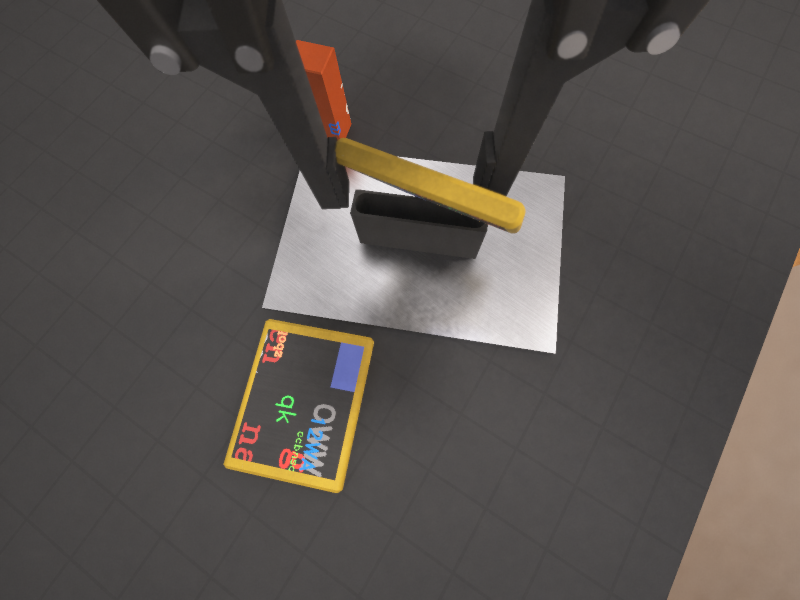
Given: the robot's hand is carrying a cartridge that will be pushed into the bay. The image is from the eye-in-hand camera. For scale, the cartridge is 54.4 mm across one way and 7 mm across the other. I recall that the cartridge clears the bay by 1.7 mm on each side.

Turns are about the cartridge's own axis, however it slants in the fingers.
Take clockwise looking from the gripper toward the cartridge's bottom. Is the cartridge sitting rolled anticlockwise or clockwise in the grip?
clockwise
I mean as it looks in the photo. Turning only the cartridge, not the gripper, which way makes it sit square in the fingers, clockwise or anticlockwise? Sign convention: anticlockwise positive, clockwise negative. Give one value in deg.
23
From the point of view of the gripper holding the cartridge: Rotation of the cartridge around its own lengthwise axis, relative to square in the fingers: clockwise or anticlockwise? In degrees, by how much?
23 degrees clockwise
